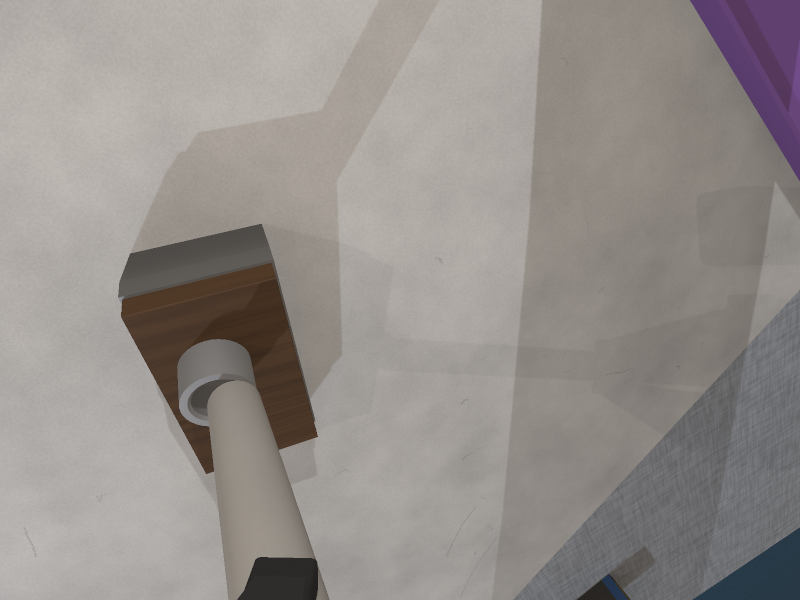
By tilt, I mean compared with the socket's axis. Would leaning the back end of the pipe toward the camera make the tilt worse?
Yes
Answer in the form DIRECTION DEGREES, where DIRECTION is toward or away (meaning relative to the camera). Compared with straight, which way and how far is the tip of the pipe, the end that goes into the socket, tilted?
away 22
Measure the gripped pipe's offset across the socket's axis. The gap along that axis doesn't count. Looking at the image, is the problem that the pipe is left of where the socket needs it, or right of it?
It's right of it.
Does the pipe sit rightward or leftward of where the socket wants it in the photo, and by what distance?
Rightward, 4.2 mm
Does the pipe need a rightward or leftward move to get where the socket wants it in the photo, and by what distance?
Leftward, 4.2 mm
